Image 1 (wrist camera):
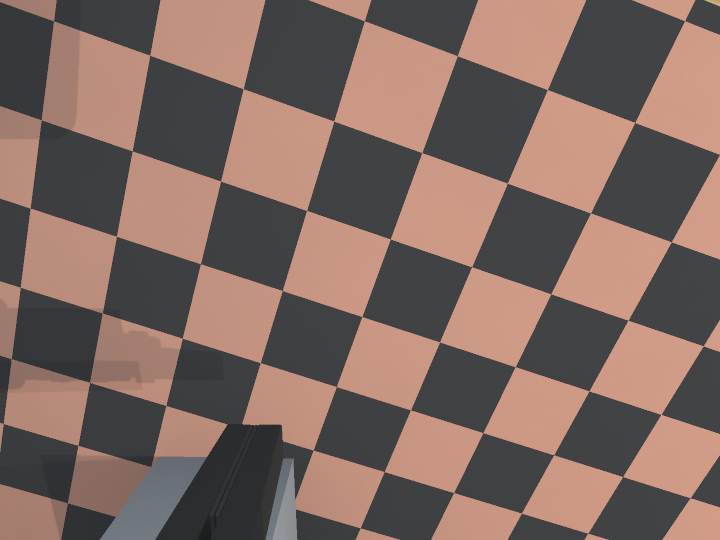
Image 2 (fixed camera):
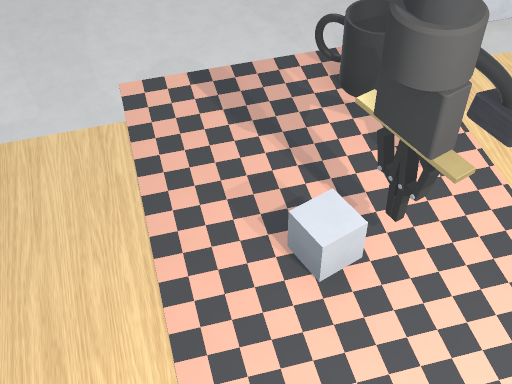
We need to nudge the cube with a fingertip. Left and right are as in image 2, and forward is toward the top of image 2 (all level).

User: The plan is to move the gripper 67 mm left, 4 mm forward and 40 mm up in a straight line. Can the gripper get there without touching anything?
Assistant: Yes.
